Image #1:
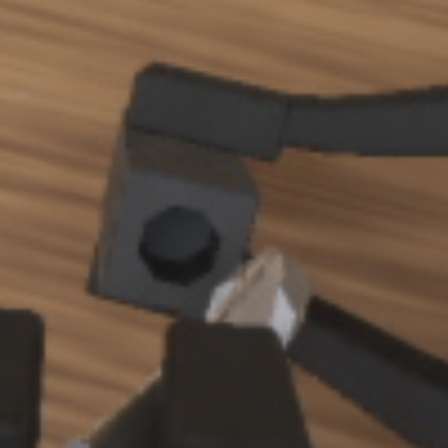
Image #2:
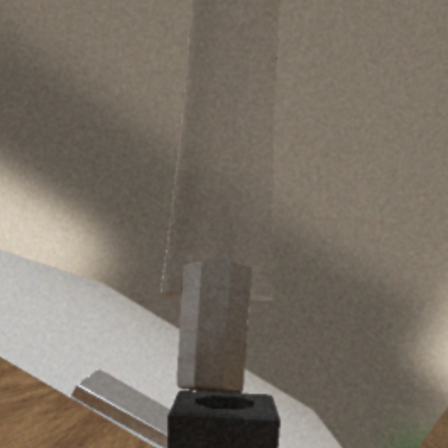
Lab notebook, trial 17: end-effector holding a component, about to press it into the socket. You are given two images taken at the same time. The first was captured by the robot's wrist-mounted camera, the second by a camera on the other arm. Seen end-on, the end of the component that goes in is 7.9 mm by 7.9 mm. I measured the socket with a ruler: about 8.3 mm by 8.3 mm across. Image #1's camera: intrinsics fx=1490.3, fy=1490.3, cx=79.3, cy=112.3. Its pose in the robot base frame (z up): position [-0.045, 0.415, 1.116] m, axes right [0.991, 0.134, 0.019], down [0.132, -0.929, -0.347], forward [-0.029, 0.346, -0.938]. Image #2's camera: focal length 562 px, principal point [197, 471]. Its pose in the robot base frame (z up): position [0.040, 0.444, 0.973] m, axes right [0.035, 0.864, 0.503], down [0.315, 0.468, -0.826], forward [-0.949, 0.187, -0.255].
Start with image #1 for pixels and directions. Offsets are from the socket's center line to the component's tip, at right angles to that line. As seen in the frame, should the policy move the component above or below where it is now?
Above
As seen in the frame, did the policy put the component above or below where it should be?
Below
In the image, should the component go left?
Yes
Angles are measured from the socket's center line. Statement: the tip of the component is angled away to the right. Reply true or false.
true
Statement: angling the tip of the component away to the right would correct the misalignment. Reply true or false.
false
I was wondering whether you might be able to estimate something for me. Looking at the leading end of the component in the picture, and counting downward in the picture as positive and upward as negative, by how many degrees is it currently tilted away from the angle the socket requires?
+4°
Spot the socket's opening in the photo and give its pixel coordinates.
[179, 245]
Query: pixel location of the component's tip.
[271, 291]
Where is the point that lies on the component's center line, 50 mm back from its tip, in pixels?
[169, 415]
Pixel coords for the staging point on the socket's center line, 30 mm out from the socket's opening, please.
[195, 324]
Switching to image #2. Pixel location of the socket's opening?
[224, 402]
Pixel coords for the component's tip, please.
[210, 390]
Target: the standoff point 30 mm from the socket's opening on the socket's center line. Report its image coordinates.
[237, 160]
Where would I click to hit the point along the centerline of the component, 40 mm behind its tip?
[233, 39]
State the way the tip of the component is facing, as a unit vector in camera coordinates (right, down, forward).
[-0.06, 0.99, 0.08]
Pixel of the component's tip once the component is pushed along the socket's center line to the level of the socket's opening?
[209, 419]
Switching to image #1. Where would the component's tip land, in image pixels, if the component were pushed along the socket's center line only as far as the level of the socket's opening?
[268, 282]
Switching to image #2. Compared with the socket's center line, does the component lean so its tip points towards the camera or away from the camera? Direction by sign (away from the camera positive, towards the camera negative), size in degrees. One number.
-15
